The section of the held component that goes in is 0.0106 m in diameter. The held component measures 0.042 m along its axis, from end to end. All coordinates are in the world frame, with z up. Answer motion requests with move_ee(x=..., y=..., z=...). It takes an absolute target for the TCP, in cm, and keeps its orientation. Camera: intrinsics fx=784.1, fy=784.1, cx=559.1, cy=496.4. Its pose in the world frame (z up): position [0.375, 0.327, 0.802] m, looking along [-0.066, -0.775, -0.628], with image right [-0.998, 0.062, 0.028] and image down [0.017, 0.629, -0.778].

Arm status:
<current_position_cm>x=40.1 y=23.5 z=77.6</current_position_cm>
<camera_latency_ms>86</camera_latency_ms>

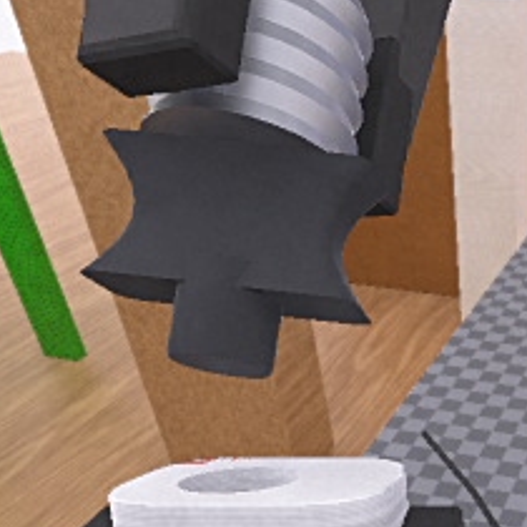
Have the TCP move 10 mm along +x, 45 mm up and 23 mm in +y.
move_ee(x=41.1, y=25.8, z=82.1)
